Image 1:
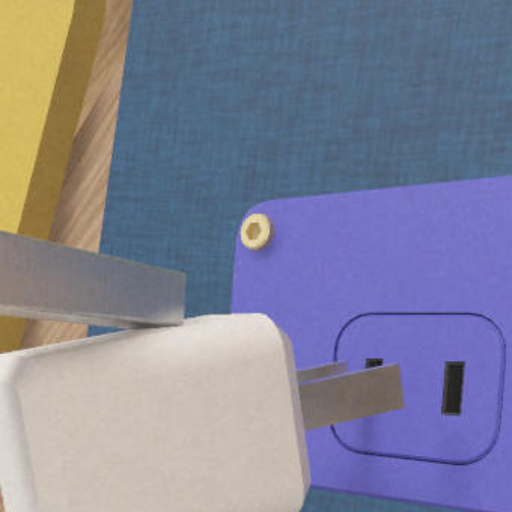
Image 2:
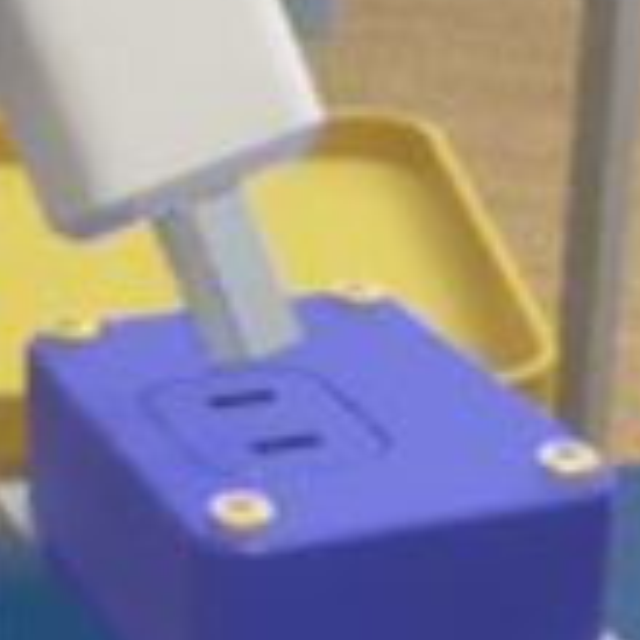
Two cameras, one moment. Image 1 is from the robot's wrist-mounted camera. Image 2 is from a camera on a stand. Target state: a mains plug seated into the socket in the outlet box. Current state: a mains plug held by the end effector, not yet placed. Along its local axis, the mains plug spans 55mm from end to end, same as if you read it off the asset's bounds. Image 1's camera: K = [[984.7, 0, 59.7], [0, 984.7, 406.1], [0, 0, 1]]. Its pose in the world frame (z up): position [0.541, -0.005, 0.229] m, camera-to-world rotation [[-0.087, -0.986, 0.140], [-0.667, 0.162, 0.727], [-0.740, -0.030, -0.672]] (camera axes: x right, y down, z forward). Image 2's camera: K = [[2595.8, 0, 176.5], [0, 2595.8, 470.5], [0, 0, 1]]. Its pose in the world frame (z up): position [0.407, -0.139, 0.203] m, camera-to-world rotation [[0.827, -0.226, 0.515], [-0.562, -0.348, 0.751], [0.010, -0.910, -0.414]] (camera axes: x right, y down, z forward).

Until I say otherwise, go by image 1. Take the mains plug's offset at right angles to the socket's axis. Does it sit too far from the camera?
Yes.

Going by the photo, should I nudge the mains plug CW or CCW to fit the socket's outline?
Nudge it 2° CW.

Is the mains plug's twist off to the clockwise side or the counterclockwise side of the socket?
counterclockwise

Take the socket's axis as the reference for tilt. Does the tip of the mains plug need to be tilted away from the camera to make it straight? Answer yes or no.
yes

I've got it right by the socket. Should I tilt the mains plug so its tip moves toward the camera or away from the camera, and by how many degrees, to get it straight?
Tip away from the camera, 25°

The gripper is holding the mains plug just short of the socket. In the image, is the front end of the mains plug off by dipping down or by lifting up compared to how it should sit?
up

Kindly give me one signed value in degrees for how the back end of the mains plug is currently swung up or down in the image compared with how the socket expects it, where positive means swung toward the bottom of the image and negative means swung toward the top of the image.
+15°
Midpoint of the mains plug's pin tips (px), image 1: (373, 382)
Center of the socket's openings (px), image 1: (411, 386)
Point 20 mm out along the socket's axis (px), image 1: (337, 379)
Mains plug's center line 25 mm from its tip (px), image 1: (219, 416)
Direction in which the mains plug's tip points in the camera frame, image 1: [0.94, -0.20, 0.27]
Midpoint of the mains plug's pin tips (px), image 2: (256, 358)
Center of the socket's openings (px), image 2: (263, 420)
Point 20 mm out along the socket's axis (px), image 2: (267, 244)
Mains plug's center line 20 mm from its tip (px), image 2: (186, 184)
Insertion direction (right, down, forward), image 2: [-0.01, 0.91, 0.41]
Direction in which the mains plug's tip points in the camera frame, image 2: [0.37, 0.92, 0.09]
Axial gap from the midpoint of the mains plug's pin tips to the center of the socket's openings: 0.62 cm
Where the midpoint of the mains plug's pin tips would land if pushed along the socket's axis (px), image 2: (254, 411)
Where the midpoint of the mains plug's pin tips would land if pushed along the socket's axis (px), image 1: (395, 384)

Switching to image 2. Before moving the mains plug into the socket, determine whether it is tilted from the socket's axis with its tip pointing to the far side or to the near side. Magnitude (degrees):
18 degrees to the near side

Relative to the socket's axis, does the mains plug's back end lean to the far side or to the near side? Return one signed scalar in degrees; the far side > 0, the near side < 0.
+18

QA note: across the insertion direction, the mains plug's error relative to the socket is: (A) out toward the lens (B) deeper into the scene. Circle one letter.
B
